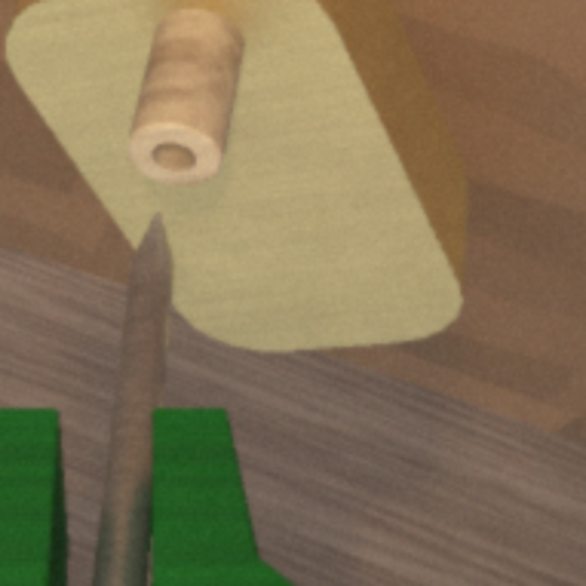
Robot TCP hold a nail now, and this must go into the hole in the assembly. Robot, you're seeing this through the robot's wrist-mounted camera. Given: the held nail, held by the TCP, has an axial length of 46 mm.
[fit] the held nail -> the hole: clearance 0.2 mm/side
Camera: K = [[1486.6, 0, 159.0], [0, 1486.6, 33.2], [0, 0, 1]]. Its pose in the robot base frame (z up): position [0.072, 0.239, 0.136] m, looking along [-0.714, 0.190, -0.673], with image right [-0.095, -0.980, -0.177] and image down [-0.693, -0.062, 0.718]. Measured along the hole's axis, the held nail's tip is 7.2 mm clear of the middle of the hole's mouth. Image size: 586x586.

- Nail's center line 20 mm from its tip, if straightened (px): (119, 387)
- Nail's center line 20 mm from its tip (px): (140, 379)
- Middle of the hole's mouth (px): (174, 157)
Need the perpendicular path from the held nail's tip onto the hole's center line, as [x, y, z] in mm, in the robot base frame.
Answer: [0.3, -0.4, 0.0]
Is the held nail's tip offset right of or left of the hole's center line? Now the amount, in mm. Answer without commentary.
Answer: Left, 0.4 mm
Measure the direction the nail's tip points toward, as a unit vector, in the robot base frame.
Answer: [-0.08, 0.11, -0.99]
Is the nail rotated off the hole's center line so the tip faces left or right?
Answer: Left
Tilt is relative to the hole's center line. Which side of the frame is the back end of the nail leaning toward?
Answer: Right
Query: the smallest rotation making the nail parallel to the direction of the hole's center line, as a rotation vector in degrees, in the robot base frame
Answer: [-6, -5, 0]
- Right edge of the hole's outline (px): (196, 162)
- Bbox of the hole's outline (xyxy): [151, 142, 196, 171]
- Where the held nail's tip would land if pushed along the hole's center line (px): (170, 159)
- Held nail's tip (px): (158, 214)
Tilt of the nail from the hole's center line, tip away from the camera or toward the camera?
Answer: Away
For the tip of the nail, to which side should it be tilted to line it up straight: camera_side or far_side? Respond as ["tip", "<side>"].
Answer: ["tip", "camera_side"]
